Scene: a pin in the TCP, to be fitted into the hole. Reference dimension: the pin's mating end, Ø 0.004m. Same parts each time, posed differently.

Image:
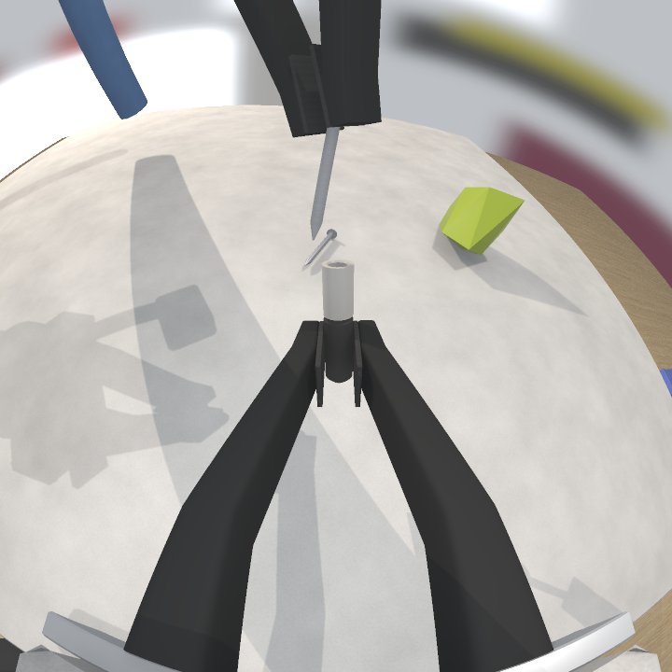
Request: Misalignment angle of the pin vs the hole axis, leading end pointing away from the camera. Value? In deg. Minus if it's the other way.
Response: -2.4

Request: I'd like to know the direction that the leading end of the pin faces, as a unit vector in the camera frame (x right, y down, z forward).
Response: [-0.18, 0.88, 0.45]

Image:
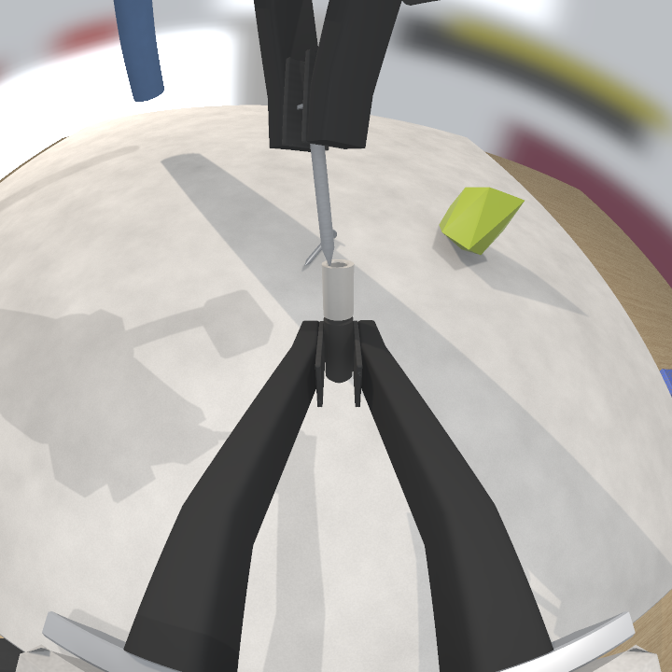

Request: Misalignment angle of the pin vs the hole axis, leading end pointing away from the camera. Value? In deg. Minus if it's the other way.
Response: +5.1

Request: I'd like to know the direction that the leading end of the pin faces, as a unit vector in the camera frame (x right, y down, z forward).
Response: [0.09, 0.82, 0.57]

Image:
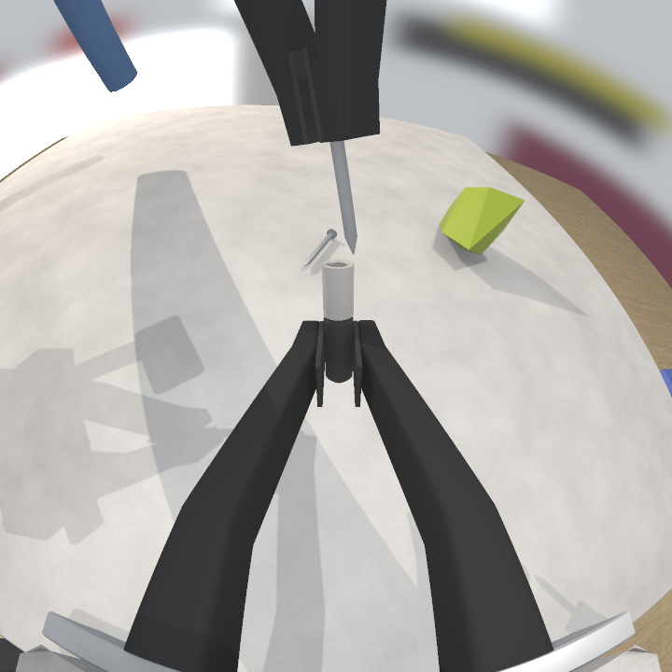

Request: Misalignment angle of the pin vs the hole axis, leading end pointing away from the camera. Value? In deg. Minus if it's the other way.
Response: +9.2

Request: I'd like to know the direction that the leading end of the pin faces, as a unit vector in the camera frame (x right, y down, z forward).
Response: [0.15, 0.77, 0.62]

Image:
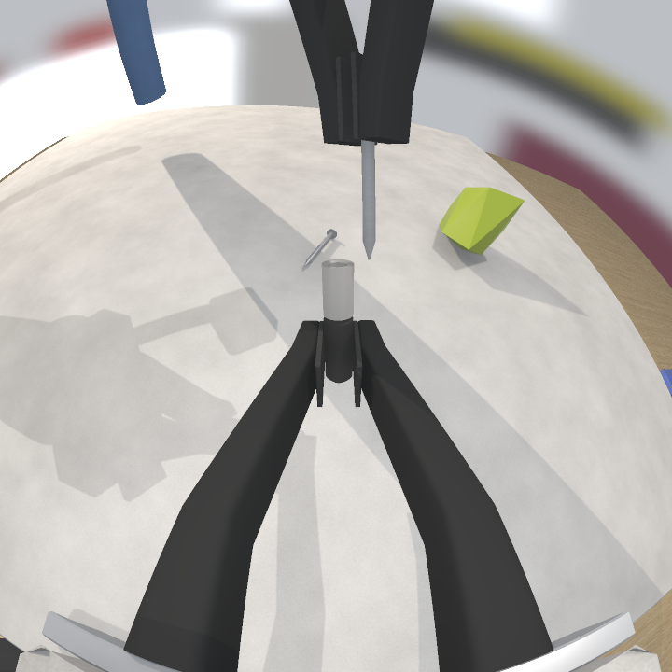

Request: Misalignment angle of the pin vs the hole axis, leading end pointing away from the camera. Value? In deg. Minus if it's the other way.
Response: -1.6

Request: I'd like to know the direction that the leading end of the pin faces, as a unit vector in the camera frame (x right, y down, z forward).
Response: [0.03, 0.88, 0.47]

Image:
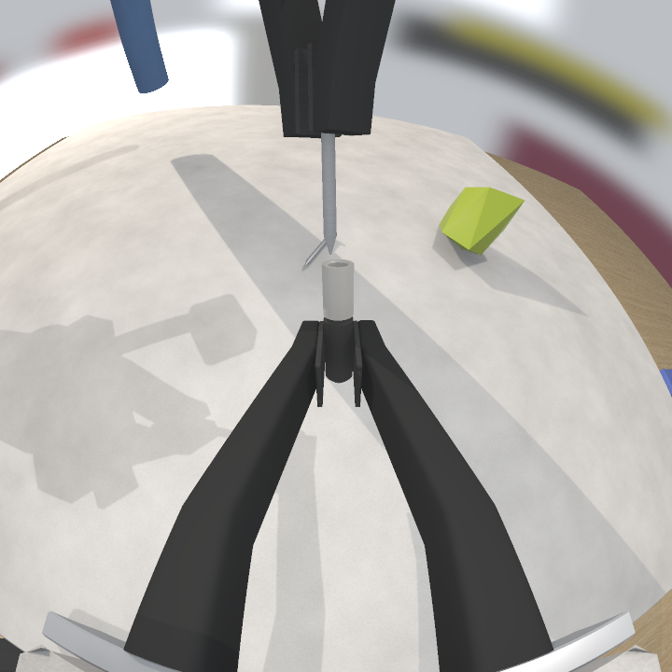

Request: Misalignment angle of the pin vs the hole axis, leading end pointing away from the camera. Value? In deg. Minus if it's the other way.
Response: -0.1

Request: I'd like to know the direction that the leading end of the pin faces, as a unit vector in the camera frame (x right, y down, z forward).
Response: [0.02, 0.87, 0.50]

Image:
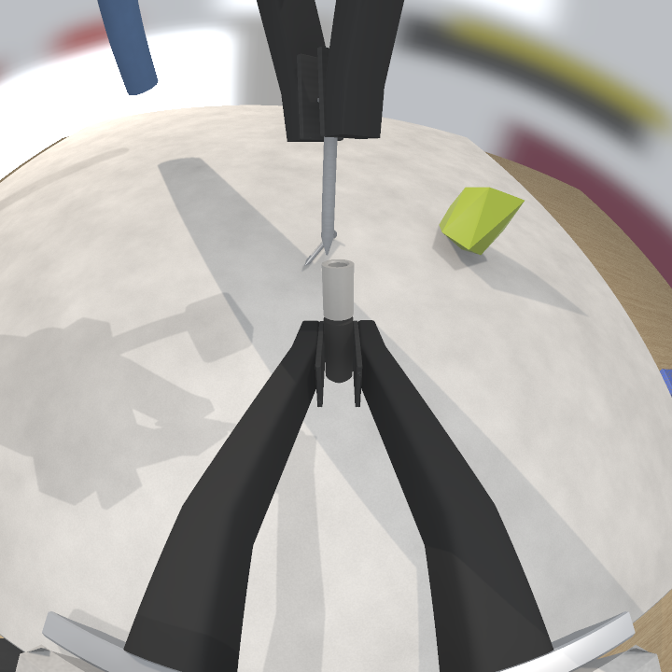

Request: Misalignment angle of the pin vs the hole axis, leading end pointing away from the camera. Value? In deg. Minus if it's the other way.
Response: +1.9

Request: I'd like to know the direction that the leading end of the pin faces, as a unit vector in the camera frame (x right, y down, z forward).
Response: [-0.04, 0.85, 0.53]

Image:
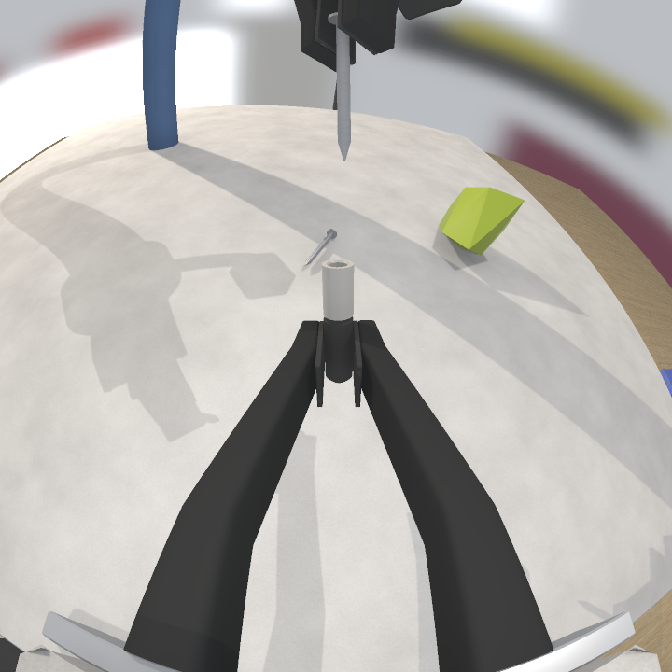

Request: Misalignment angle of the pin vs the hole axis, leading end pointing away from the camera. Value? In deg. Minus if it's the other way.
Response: 0.0

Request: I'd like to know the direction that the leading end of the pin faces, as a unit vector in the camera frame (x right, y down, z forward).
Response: [0.01, 0.87, 0.50]

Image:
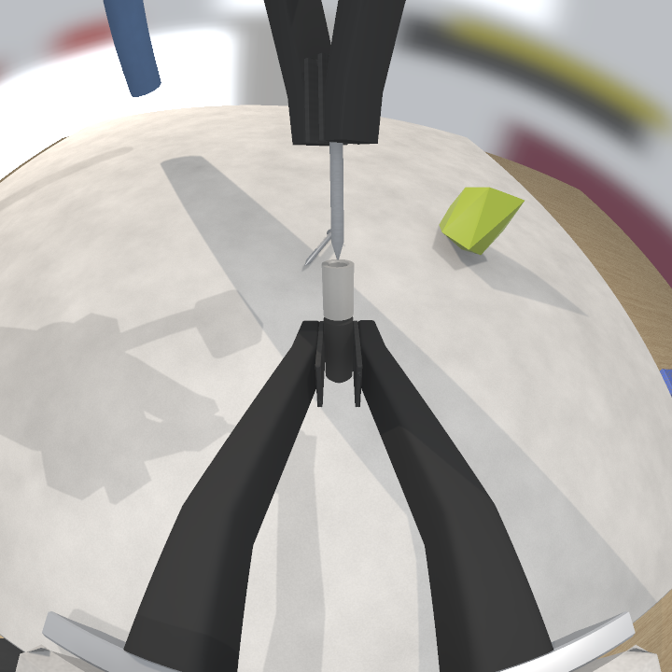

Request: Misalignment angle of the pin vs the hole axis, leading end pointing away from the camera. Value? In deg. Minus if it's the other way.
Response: 0.0

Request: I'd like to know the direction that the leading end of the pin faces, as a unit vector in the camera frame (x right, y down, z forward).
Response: [0.01, 0.87, 0.50]
